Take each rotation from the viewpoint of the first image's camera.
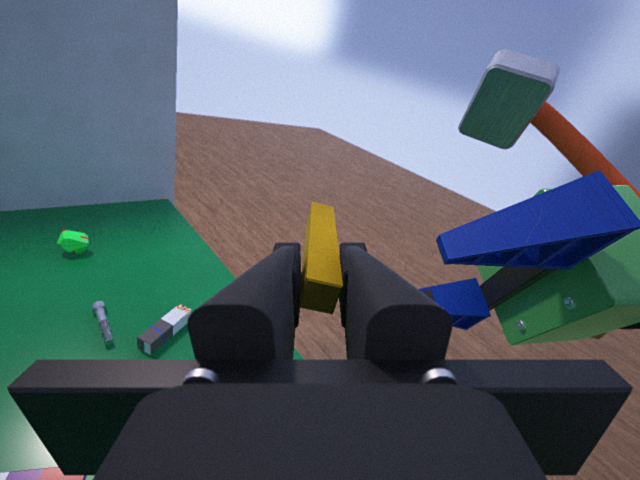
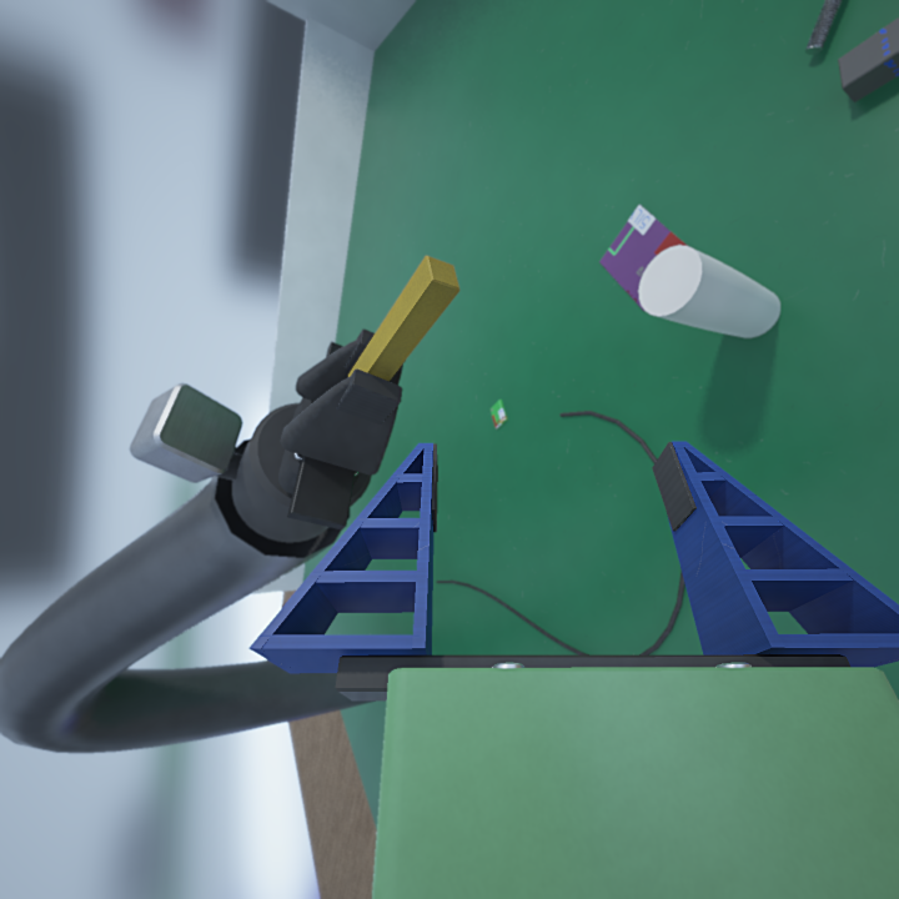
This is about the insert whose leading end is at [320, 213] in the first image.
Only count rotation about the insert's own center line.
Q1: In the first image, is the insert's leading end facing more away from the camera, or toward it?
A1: Away

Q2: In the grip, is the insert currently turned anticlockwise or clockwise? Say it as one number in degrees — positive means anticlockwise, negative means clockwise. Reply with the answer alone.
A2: -15

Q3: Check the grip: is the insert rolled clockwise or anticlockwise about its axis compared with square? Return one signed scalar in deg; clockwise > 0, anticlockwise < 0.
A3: 15
